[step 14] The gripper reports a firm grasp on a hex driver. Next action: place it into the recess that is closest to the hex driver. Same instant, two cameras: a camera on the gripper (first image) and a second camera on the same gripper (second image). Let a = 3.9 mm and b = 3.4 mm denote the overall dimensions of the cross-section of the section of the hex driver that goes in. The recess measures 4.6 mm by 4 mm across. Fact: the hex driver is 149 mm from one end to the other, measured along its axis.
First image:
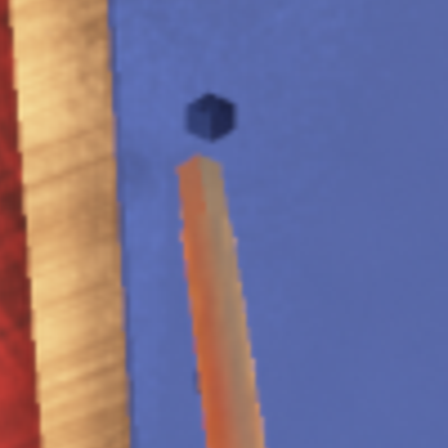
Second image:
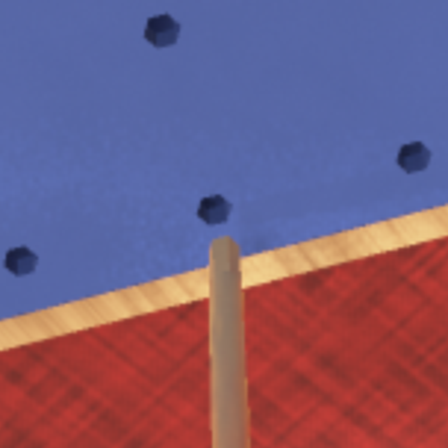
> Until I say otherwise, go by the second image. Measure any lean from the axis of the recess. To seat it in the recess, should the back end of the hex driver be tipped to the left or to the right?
right
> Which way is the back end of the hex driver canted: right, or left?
It's canted left.
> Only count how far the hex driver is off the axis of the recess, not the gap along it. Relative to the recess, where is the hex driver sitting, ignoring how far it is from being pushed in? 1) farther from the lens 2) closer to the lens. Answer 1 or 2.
1
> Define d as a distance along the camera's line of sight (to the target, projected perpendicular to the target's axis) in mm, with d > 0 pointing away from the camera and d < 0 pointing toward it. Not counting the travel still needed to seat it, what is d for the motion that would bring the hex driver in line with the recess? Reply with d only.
-0.9
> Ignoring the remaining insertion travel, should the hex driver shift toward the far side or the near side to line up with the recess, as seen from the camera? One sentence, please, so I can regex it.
It should shift toward the near side.
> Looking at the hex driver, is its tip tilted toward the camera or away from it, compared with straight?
away
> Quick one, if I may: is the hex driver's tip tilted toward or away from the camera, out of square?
Away
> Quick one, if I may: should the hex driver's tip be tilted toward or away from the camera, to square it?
Toward
